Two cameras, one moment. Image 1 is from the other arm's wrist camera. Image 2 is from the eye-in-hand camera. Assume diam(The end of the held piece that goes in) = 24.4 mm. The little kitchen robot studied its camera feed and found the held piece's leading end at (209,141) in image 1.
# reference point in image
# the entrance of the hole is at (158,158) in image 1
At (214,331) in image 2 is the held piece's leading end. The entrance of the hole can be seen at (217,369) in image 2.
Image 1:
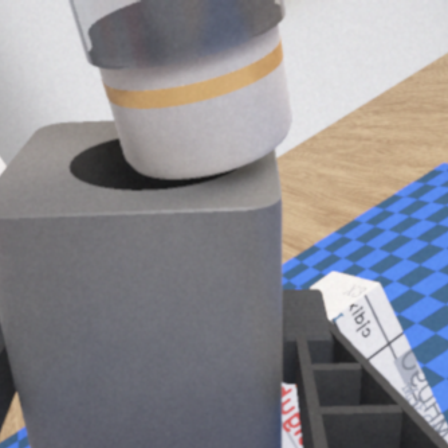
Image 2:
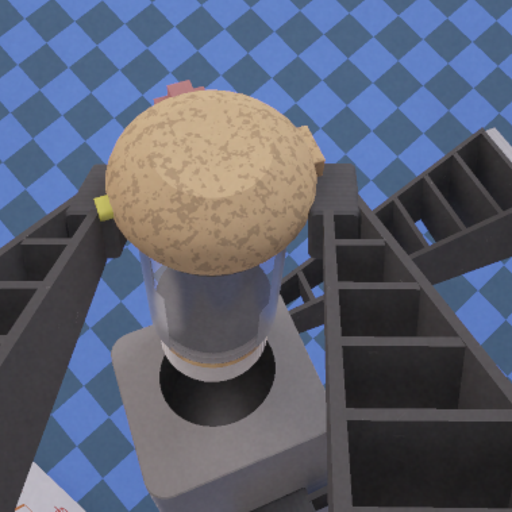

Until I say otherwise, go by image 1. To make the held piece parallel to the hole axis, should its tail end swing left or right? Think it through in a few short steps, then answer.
Leading end at (209,141)
10 mm back along its center line: (193,71)
If it were straight, that would be at (205,68)
The difference has a component of 12.0 px left
At about 7.38 px/mm, that's 12.0 / 7.38 = 1.6 mm
Its tail end leans asin(1.6 / 10) = 9° that way, so its leading end points right
Answer: Right
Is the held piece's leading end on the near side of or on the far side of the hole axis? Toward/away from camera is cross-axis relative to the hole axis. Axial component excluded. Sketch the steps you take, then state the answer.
Image 1: leading end at (209,141), hole at (158,158)
Image 2: leading end at (214,331), hole at (217,369)
Let g be the gap along the axis, d the offset away from image 1's camera, and s the offset to the right in image 1
s ≈ 7.6 mm
In image 1 it looks 1.8 mm out along the axis: 0.95 g + 0.31 d - 0.01 s = 1.8
In image 2 it looks 1.6 mm across the axis (right is positive): -0.99 d - 0.16 s = 1.6
Solving: g = 2.9 mm, d = -2.8 mm
Answer: Near side
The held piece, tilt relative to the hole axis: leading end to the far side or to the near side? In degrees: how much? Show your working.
Leading end at (209,141)
10 mm back along its center line: (193,71)
If it were straight, that would be at (205,68)
The difference has a component of 1.1 px to the near side
At about 1.64 px/mm, that's 1.1 / 1.64 = 0.7 mm
Its tail end leans asin(0.7 / 10) = 4° that way, so its leading end points to the far side
Answer: 4° to the far side
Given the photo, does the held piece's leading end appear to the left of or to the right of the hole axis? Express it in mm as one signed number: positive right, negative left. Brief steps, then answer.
Leading end at (209,141), hole at (158,158)
Gap along the axis ≈ 3.0 mm
Pushed straight in, it lands at (210,161)
Its miss has a component of 51.6 px right
Scale that way ≈ 6.82 px/mm
Offset = 51.6 / 6.82 = 7.6 mm
Answer: 7.6
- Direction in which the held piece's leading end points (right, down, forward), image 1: [0.20, 0.80, 0.57]
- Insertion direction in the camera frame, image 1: [0.04, 0.85, 0.52]
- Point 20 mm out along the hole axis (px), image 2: (204,324)
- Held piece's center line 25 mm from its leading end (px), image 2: (213,282)
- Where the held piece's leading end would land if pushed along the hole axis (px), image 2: (216,338)
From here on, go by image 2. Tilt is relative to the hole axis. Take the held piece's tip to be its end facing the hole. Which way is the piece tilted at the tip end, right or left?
Left
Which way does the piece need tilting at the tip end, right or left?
Right
